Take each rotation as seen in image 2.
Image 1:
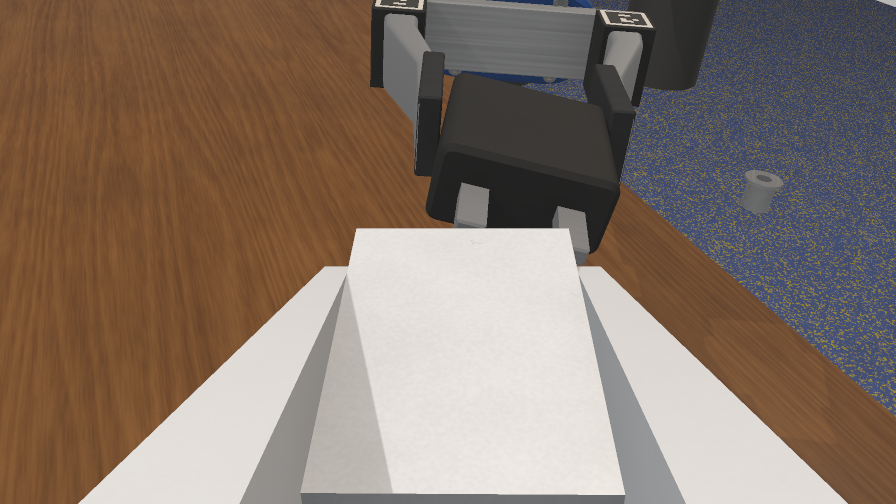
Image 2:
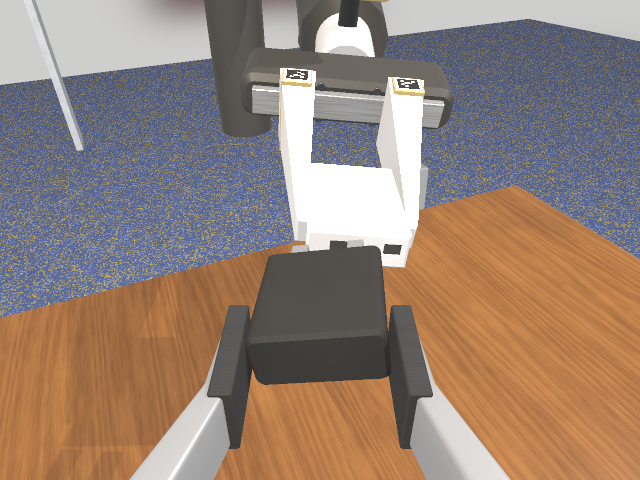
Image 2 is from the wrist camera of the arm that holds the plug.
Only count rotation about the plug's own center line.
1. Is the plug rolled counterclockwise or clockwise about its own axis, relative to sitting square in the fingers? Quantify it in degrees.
Counterclockwise, 9 degrees
